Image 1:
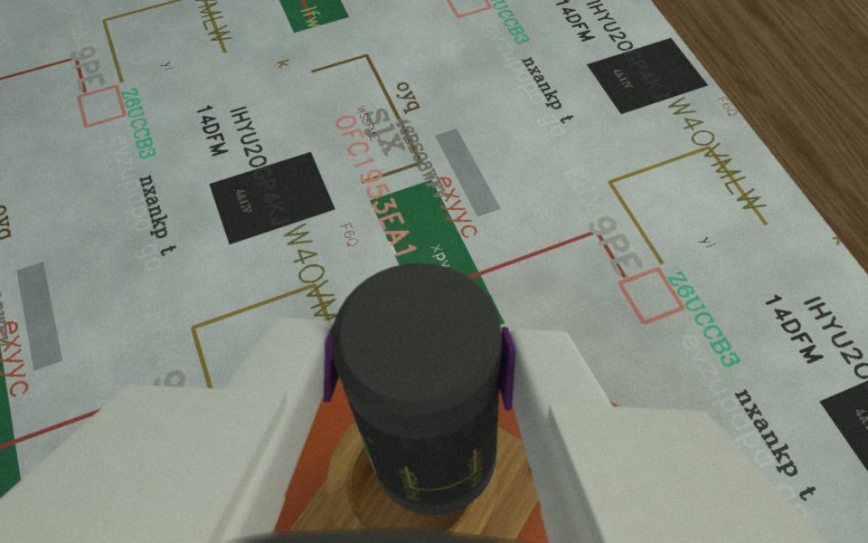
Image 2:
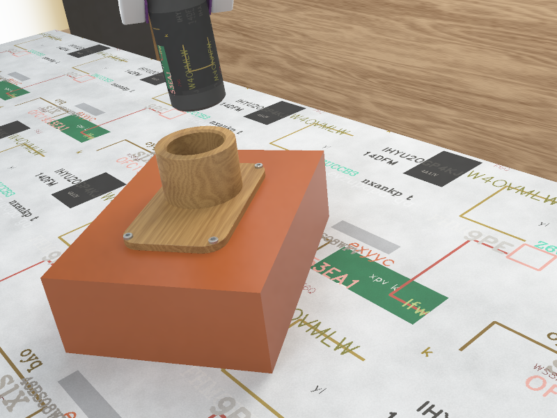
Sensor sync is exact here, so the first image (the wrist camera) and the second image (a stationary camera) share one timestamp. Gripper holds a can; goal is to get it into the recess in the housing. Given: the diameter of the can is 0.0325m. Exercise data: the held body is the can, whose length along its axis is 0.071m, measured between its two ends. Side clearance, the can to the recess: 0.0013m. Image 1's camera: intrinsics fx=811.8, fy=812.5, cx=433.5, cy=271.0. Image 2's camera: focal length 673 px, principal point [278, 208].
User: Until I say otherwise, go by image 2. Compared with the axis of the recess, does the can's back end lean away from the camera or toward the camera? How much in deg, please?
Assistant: 1 deg away

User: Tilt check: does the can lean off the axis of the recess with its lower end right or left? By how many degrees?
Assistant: 3 deg right

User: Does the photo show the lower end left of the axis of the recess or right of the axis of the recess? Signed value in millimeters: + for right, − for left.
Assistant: +6.6

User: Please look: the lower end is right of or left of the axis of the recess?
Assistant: right
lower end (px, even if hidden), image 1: [434, 455]
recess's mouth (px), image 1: [411, 478]
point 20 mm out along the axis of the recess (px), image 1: [409, 457]
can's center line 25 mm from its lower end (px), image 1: [429, 420]
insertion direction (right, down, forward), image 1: [0.00, 0.51, 0.86]
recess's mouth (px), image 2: [195, 141]
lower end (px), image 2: [199, 102]
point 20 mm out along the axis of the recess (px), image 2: [189, 110]
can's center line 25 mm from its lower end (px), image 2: [190, 61]
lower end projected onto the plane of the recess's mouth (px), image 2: [205, 139]
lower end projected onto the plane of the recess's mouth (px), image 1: [434, 481]

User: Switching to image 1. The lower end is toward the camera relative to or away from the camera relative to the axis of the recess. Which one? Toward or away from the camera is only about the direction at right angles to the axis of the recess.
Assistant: toward

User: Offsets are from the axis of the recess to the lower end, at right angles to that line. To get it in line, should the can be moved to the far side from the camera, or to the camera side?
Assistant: To the far side from the camera, 1.1 mm.
